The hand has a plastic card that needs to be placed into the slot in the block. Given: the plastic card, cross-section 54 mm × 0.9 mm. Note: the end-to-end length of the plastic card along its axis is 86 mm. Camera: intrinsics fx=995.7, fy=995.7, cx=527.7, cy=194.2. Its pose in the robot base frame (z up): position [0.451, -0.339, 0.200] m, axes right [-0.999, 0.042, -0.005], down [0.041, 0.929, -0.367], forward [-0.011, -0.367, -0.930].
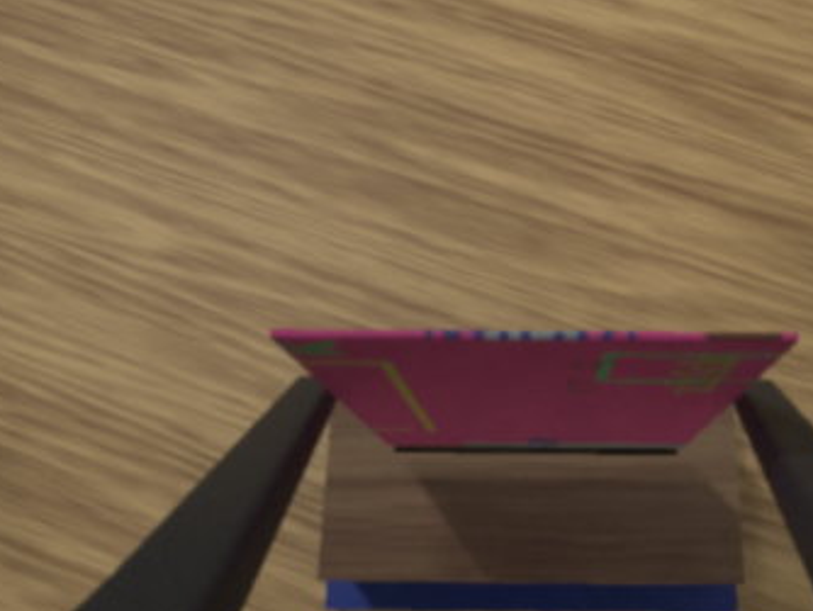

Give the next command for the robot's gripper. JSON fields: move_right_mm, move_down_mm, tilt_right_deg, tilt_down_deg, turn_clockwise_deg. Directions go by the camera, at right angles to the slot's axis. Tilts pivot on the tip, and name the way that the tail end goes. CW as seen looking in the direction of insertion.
{"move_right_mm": 0.0, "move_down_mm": 0.0, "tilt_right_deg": 0, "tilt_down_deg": 0, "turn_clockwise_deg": 0}

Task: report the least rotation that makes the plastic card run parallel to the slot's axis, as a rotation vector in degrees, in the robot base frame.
[0, 0, 0]

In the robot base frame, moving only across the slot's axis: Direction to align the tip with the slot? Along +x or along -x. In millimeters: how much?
0 mm

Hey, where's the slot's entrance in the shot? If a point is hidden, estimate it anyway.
(535,450)

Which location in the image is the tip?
(535,443)

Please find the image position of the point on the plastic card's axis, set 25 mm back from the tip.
(535,423)

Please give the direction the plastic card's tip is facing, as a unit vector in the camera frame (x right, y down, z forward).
[0.01, 0.36, 0.93]

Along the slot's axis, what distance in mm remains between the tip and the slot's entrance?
Can't tell exactly from nearly end-on: about 0 to 19 mm. A look from the side would help.

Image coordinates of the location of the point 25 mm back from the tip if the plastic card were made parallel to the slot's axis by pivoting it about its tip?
(536,422)

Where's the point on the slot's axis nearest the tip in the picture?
(535,443)

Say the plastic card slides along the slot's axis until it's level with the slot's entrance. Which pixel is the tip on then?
(535,450)
